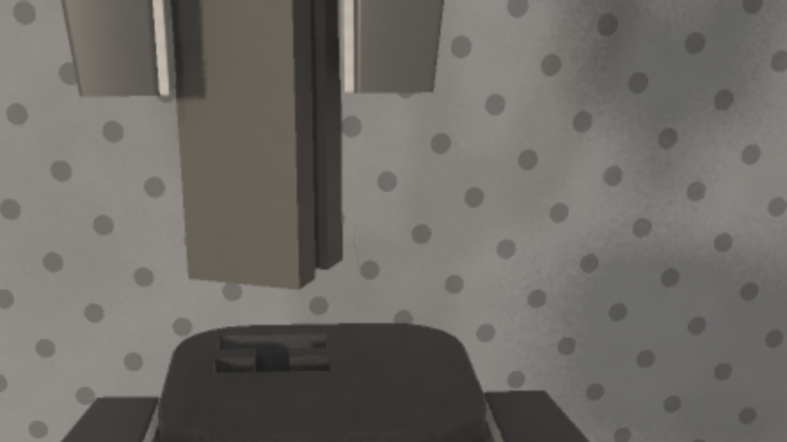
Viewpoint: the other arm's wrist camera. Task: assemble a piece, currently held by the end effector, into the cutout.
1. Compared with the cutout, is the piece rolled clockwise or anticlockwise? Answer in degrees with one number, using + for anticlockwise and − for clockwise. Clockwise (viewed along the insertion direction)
-23
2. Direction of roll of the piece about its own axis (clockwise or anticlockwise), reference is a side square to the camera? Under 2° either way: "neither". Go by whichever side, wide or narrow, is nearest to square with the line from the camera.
clockwise
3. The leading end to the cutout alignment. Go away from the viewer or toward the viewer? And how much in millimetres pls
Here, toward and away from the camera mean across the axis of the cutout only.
5.5 mm away
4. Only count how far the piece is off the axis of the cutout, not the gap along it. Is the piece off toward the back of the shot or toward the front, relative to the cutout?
Toward the front
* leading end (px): [267, 269]
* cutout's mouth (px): [271, 352]
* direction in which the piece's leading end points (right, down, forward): [0.01, 0.89, 0.45]
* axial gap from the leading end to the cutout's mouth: 9.9 mm
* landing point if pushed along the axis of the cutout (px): [271, 371]
